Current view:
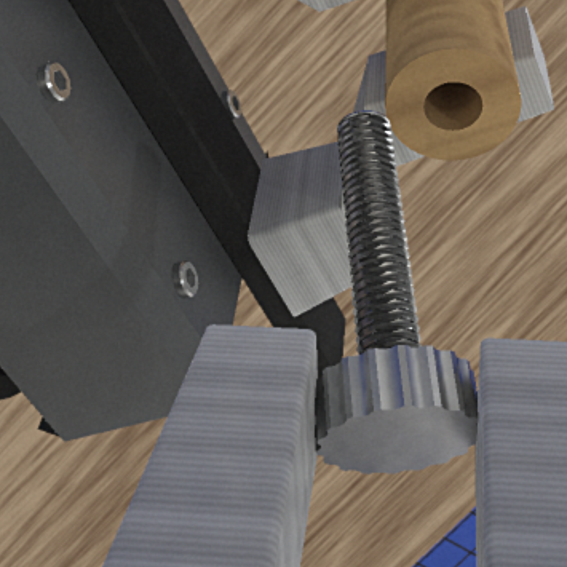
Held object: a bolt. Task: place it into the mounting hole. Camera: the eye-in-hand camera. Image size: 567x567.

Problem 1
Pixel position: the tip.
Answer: x=363, y=126
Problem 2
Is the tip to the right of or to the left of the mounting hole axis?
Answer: Left
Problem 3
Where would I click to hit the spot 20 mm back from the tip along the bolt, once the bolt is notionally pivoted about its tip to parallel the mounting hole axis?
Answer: x=359, y=255
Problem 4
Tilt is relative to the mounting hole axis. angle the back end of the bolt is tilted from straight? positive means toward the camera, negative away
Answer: -16°
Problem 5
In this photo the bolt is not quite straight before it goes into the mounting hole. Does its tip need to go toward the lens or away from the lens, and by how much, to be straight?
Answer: Away from the lens, 16°
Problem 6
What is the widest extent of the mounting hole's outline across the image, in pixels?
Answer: 59
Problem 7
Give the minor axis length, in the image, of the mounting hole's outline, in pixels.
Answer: 48
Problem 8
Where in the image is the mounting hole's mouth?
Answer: x=453, y=106
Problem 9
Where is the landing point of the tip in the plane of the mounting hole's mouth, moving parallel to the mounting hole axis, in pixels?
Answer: x=364, y=93
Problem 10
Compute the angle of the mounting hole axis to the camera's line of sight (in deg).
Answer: 35
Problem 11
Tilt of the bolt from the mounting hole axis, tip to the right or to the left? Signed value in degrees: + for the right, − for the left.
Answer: -6
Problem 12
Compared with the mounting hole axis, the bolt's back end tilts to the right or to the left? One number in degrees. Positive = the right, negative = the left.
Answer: +6
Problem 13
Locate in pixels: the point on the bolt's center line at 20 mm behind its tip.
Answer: x=382, y=291
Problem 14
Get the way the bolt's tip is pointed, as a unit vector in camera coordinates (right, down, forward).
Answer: [-0.10, -0.73, 0.67]
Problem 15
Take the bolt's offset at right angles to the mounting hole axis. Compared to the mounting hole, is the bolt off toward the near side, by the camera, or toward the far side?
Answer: Toward the near side, 2.2 mm.
